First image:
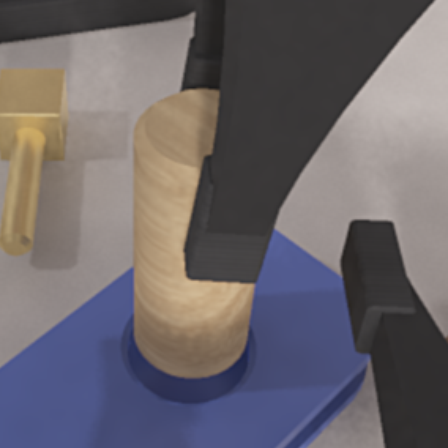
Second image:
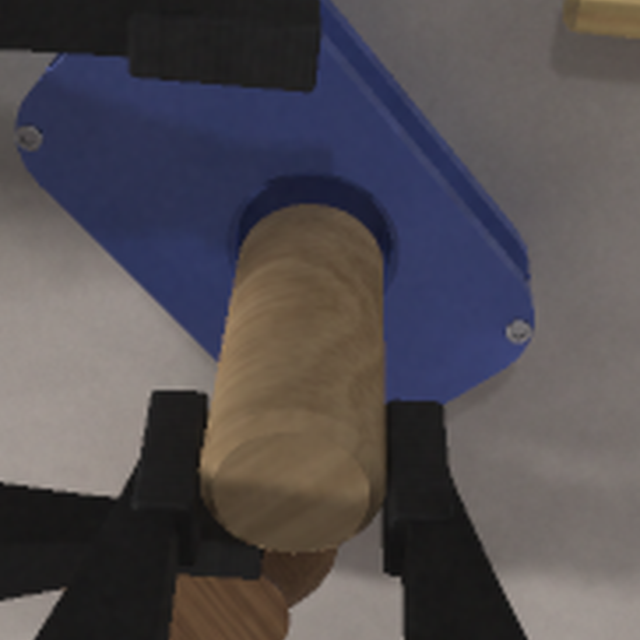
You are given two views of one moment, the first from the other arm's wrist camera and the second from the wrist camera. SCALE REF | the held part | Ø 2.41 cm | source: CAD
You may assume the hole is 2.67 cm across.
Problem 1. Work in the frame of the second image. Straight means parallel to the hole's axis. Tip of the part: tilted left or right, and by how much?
Left by 3°
